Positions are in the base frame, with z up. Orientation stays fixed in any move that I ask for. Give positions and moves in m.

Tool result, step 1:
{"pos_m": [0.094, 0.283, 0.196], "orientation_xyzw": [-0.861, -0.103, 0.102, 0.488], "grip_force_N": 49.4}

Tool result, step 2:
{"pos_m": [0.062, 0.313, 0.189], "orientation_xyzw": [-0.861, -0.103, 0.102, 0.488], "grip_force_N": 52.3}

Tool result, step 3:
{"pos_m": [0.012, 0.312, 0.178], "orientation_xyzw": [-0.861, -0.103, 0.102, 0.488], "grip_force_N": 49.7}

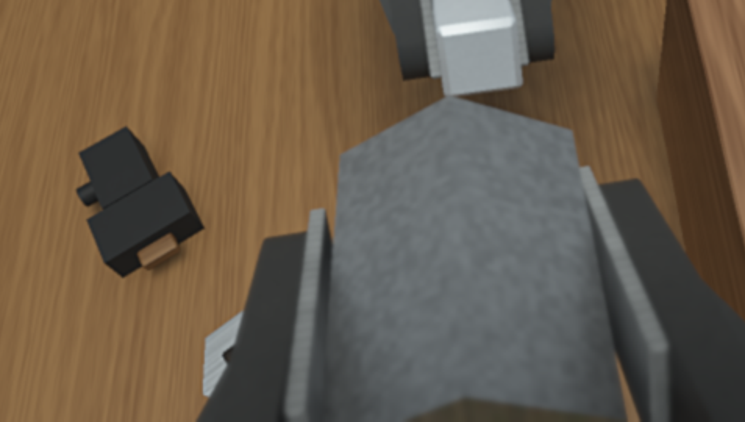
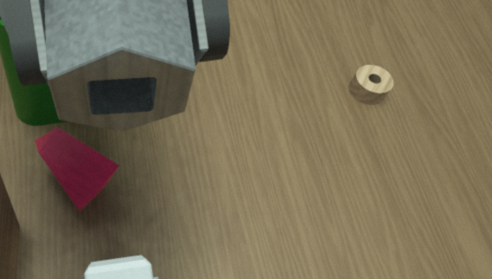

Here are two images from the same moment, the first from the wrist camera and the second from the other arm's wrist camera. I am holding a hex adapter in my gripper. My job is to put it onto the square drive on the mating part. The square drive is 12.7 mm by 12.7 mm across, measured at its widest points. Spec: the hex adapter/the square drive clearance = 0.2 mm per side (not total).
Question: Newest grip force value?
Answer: 49.7 N
